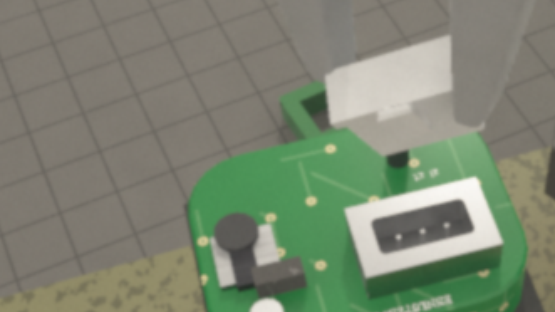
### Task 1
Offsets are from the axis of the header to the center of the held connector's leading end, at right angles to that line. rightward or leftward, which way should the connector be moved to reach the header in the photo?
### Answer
leftward
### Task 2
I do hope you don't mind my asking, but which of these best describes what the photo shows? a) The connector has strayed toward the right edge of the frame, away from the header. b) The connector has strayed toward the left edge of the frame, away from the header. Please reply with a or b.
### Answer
a
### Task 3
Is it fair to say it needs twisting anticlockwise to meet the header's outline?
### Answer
Yes
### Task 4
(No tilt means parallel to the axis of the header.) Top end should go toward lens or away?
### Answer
away
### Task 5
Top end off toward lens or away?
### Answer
toward
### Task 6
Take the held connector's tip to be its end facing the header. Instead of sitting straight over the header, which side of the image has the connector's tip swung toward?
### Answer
Right
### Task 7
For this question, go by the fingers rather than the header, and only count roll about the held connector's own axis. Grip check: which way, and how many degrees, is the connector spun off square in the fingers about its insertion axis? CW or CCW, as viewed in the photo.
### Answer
CCW 30°
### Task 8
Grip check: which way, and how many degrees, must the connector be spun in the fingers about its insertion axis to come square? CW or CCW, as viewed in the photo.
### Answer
CW 30°
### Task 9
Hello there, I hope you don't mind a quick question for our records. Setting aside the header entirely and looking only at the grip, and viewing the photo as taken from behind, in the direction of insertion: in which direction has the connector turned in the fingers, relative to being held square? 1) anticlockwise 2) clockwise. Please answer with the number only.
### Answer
1
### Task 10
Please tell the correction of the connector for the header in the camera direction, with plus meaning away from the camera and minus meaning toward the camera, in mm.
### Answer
+3 mm
